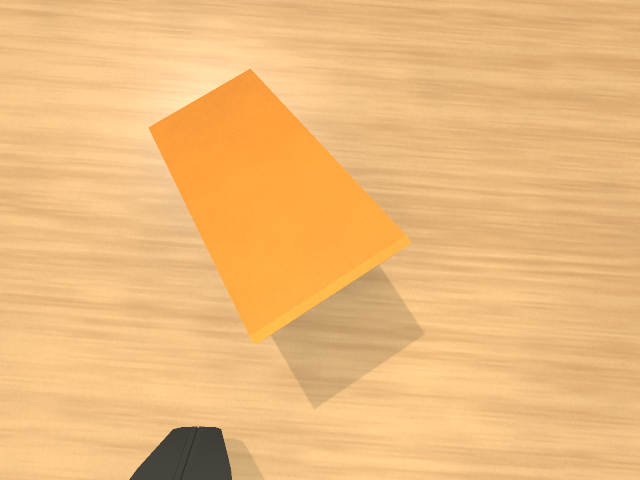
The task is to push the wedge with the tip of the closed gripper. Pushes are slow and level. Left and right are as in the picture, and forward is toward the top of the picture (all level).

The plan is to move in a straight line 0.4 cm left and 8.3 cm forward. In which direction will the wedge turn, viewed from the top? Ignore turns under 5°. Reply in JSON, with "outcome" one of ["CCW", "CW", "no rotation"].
{"outcome": "CW"}

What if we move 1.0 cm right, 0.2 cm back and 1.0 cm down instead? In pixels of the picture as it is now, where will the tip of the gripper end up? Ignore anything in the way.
(241, 431)

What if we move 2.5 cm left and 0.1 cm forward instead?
(106, 429)

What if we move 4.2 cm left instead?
(42, 433)

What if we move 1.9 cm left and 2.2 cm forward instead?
(132, 349)
